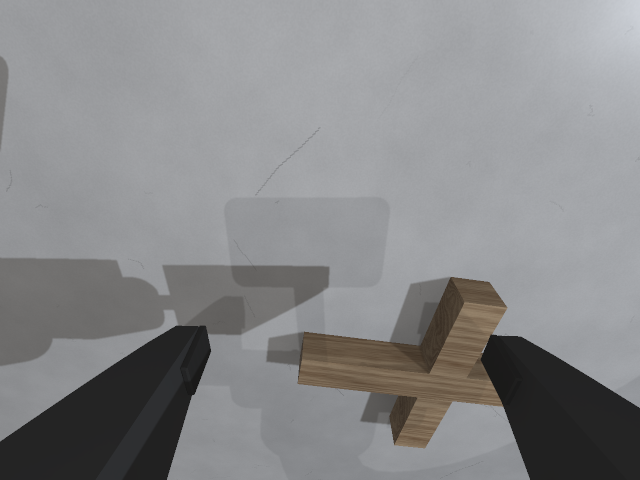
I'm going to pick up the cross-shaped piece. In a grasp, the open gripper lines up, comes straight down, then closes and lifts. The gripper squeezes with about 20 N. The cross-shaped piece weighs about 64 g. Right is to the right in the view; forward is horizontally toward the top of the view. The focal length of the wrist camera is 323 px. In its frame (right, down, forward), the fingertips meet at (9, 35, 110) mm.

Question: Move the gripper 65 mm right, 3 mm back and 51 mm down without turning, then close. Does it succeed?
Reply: No.

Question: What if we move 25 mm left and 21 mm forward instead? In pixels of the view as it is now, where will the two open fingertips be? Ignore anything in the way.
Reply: (118, 288) and (422, 298)

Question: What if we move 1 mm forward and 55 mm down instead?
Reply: (244, 250) and (437, 256)
